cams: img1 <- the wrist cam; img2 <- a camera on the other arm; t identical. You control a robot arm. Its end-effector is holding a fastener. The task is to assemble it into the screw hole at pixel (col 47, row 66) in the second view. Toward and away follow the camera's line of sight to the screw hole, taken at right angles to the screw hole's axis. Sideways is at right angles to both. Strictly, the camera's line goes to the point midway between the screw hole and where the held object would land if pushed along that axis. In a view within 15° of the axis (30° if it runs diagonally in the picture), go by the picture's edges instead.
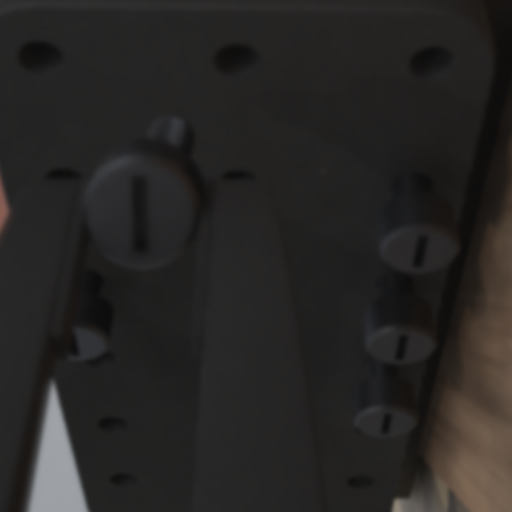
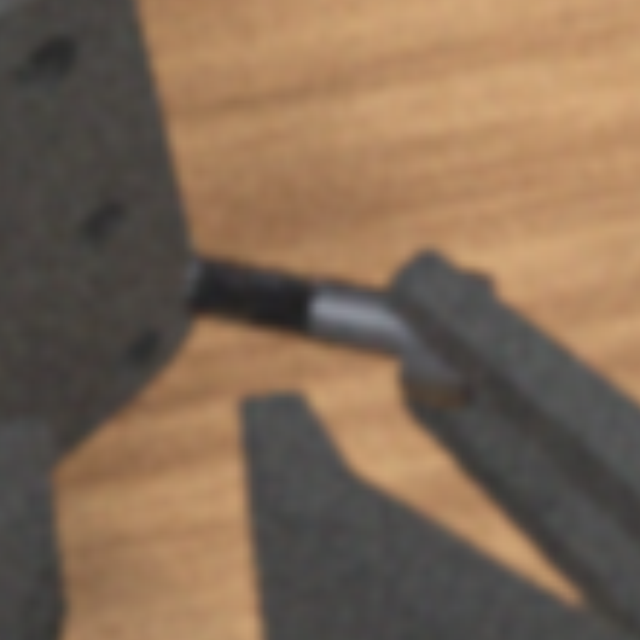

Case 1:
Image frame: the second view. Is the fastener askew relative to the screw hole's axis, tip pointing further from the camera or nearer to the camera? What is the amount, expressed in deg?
Nearer, 8°
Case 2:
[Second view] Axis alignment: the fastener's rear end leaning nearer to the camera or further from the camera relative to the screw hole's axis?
Further
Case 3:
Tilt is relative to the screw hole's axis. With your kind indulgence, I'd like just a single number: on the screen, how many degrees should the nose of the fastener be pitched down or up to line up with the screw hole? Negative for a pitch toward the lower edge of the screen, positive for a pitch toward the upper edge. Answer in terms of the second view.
+32°
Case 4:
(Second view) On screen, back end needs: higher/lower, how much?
Lower, 32°
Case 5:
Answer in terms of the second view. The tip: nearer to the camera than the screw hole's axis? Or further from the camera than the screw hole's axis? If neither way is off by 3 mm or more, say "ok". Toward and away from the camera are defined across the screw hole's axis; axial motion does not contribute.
Further
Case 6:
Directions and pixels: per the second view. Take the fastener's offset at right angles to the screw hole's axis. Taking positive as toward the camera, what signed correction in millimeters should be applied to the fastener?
+17.9 mm
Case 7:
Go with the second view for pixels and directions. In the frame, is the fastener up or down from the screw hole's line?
It's down from the line in the frame.
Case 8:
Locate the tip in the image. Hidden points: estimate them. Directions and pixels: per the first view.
(171, 138)
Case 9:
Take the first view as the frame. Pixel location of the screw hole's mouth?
(41, 58)
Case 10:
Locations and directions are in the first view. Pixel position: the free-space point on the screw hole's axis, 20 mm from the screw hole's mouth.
(8, 180)
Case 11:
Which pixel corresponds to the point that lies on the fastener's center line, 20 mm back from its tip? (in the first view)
(147, 197)
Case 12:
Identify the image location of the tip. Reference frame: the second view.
(194, 285)
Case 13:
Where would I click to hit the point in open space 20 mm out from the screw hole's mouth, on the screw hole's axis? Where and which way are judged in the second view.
(216, 225)
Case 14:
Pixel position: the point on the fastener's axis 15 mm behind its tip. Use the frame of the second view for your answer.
(370, 319)
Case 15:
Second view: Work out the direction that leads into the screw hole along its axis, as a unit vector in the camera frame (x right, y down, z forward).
[-0.67, -0.60, 0.44]
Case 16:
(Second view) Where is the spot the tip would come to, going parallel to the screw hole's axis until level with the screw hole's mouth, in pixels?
(89, 183)
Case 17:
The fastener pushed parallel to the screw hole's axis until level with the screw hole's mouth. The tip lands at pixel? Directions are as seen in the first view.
(180, 57)
